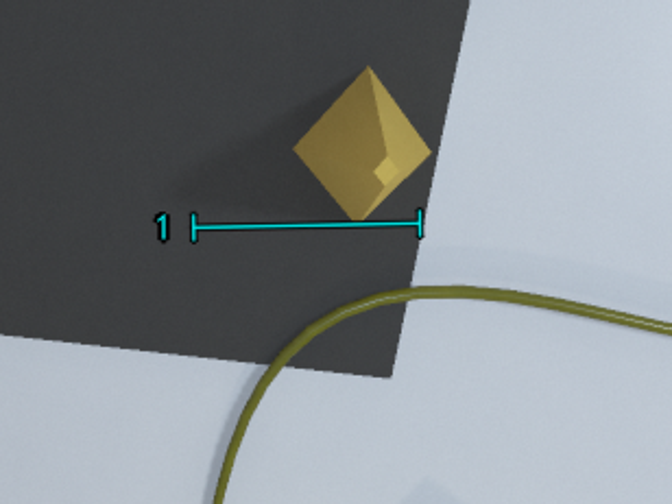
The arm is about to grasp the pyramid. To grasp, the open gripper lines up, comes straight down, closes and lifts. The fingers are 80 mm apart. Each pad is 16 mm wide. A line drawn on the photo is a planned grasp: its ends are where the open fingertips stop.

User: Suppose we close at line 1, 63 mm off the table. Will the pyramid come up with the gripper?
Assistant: No.
